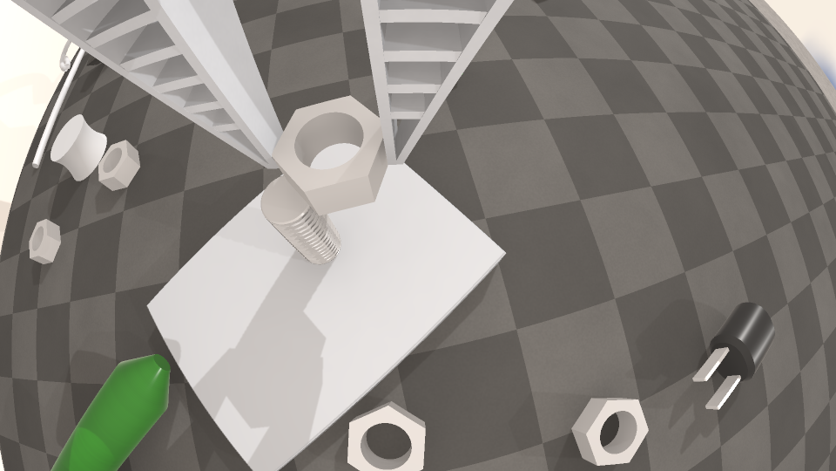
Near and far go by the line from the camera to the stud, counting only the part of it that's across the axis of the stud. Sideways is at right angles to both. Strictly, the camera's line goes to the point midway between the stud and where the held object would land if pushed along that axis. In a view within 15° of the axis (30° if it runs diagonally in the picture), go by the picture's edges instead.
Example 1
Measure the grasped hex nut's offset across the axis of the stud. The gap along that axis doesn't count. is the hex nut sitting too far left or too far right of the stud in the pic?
too far right
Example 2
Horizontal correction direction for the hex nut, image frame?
left
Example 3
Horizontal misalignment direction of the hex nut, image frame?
right
